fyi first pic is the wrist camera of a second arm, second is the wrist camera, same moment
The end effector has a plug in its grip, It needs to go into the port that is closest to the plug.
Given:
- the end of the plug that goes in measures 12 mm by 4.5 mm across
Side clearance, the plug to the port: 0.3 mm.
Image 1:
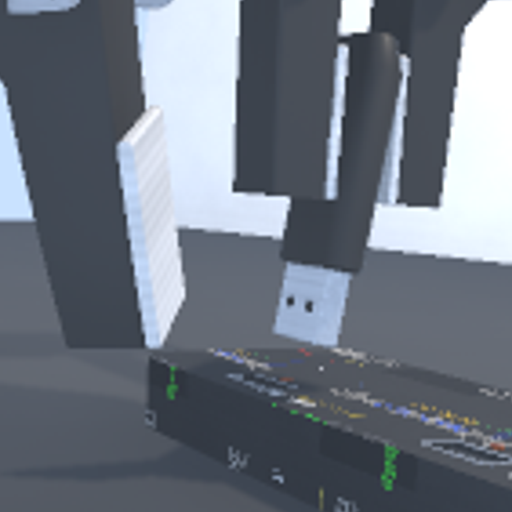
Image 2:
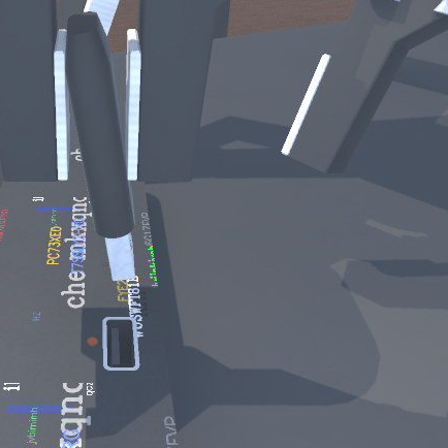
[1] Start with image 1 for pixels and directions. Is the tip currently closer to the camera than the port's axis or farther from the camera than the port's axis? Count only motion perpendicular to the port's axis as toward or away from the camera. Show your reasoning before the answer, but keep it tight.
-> Image 1: tip at (303, 340), port at (260, 381)
Image 2: tip at (123, 261), port at (120, 342)
Let g be the gap along the axis, d the offset away from image 1's camera, and s the offset to the right in image 1
s ≈ 6.7 mm
In image 1 it looks 7.1 mm out along the axis: 0.98 g + 0.18 d = 7.1
In image 2 it looks 15.8 mm out along the axis: 0.72 g - 0.6 d + 0.36 s = 15.8
Solving: g = 9.3 mm, d = -11.2 mm
So: closer
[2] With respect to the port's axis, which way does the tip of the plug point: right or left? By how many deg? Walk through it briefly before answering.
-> Tip at (303, 340)
50 mm back along its center line: (366, 41)
If it were straight, that would be at (330, 30)
The difference has a component of 38.4 px right
At about 6.16 px/mm, that's 38.4 / 6.16 = 6.2 mm
Its back end leans asin(6.2 / 50) = 7° that way, so its tip points left
So: 7° left
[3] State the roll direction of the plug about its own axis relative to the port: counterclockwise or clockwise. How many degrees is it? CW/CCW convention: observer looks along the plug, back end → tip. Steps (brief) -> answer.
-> Across its tip, its midline runs from (292, 338) to (315, 342)
Matched to the port, that would run from (292, 338) to (315, 342)
So it's rolled about 0°
So: 0°
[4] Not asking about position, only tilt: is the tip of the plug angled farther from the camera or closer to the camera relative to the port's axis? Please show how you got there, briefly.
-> If it were straight, the plug would be seen about 82° from end-on
It's seen about 87° from end-on
Its back end leans 87 - 82 = 5° farther from the camera, so its tip points closer to the camera
So: closer
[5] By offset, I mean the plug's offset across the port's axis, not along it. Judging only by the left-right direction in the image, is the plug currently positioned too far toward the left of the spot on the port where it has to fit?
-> No
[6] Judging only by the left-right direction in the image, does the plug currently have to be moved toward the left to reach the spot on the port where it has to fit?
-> Yes
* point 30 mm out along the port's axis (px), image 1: (273, 207)
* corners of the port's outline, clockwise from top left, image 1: (229, 375), (254, 374), (293, 387), (268, 389)
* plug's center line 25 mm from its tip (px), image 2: (104, 155)
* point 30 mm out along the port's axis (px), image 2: (123, 211)
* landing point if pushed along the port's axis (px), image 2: (122, 297)
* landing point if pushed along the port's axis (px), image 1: (299, 396)
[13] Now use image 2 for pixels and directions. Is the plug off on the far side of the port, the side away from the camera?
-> Yes
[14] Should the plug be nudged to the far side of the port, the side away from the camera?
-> No
